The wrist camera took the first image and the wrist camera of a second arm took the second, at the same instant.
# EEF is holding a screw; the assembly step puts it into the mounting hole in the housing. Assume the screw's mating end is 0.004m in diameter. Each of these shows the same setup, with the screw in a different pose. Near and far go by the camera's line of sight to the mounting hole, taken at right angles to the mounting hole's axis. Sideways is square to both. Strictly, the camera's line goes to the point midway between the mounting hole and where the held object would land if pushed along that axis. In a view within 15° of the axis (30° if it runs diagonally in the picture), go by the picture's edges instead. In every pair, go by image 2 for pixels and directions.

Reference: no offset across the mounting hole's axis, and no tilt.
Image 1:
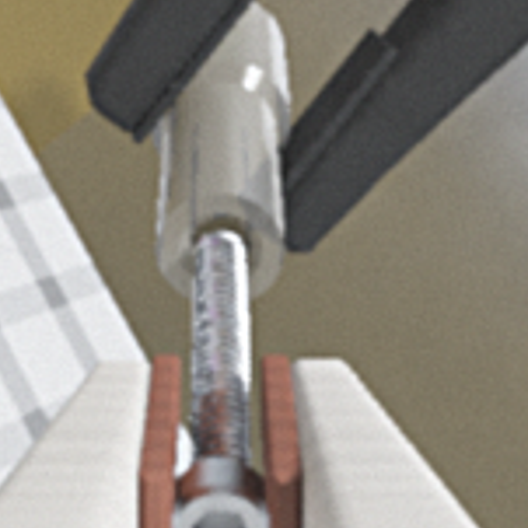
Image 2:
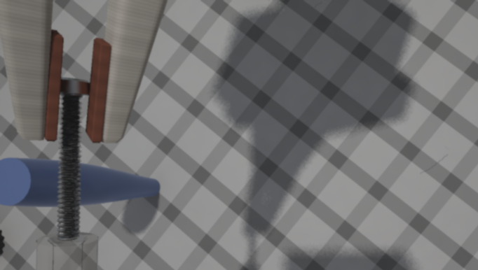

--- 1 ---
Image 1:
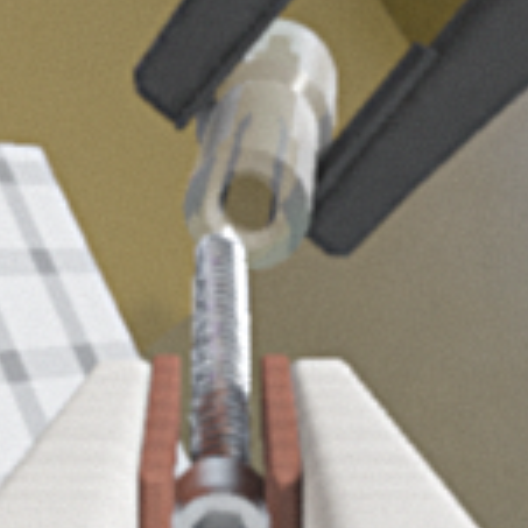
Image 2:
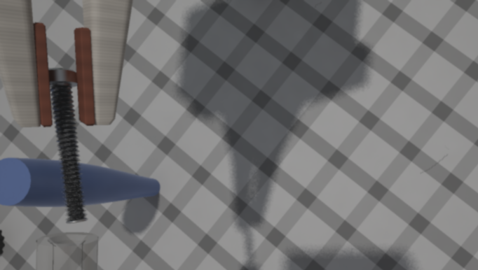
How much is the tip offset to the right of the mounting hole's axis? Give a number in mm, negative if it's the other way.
1.4
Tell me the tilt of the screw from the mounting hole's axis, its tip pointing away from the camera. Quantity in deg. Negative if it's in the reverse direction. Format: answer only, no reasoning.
-9
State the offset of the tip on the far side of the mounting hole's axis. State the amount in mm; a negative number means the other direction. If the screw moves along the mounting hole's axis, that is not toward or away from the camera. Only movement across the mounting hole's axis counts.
2.9
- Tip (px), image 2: (77, 221)
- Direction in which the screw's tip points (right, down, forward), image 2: [0.11, 0.99, 0.01]
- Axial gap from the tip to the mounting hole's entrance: 2.6 mm

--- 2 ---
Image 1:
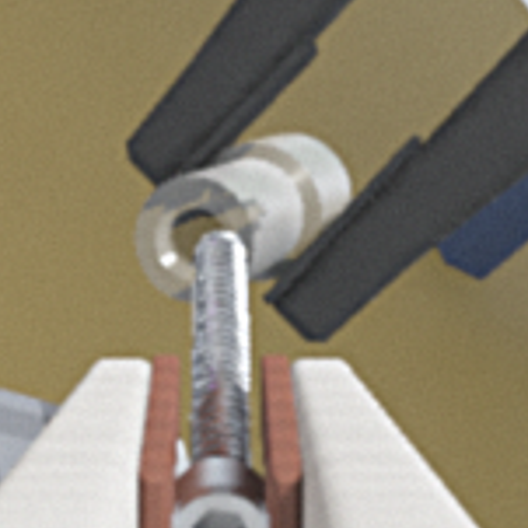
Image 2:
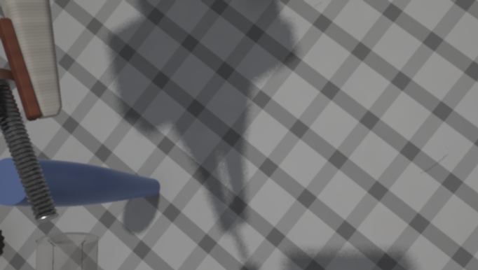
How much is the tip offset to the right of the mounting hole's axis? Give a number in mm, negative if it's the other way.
-3.4
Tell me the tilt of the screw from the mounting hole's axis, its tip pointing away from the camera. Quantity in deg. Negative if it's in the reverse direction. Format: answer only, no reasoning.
-23
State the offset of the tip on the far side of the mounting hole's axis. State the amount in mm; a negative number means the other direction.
-0.3
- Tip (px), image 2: (47, 219)
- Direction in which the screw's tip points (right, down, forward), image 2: [0.40, 0.92, -0.08]
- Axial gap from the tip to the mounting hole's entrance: 4.0 mm

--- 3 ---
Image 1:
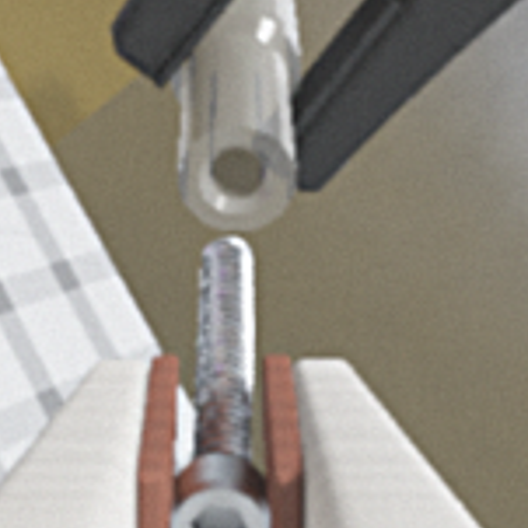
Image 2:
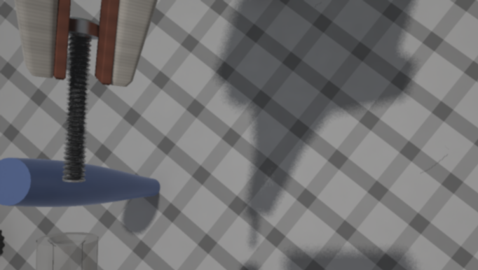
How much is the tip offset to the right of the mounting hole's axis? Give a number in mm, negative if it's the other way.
0.7
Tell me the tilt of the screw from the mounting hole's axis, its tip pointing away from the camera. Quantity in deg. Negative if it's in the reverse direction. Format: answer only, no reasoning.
1
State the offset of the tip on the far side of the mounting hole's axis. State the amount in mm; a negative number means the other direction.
1.0
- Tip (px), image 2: (73, 180)
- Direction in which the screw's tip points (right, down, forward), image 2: [-0.09, 0.99, 0.09]
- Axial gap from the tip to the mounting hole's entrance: 11.0 mm

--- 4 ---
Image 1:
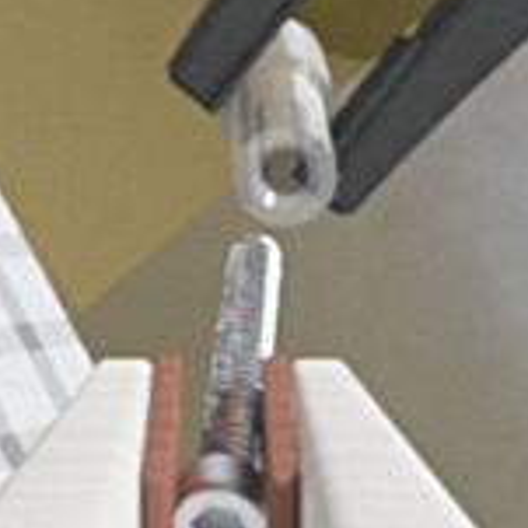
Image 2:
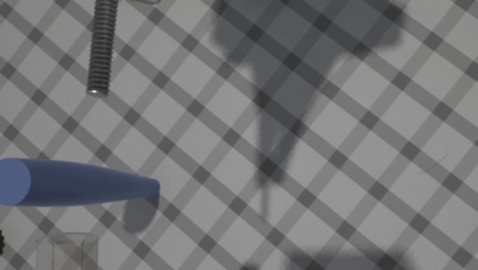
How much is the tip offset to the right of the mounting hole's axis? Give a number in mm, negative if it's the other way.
4.2
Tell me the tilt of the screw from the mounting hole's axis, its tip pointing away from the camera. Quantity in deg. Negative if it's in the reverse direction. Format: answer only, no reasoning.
-9
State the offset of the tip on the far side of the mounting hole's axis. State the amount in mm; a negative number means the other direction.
-2.9
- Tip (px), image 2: (97, 95)
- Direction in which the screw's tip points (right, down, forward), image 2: [-0.06, 0.99, -0.09]
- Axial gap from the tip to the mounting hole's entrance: 27.3 mm

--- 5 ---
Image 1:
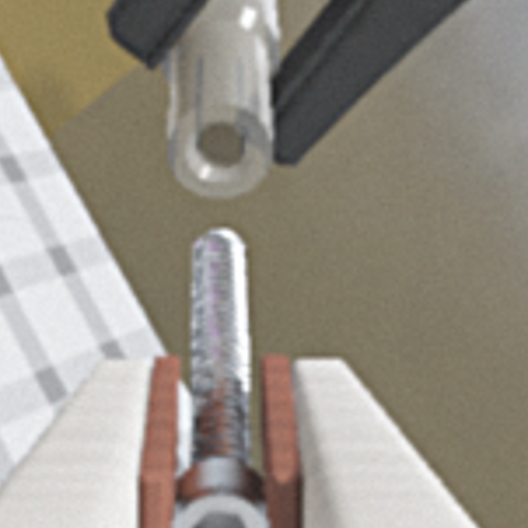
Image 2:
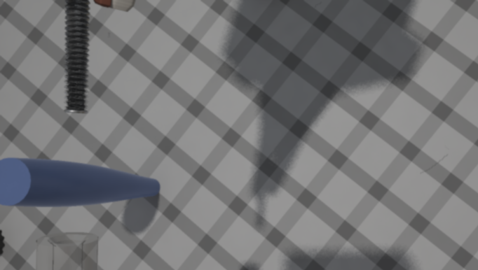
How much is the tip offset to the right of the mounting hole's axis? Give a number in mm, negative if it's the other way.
0.8
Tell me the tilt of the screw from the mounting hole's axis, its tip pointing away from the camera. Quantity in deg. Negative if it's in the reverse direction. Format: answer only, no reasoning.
0
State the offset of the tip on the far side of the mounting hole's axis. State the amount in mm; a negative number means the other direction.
-4.0
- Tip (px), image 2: (76, 112)
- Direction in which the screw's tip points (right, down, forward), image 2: [-0.06, 1.00, 0.08]
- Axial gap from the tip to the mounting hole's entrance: 23.8 mm
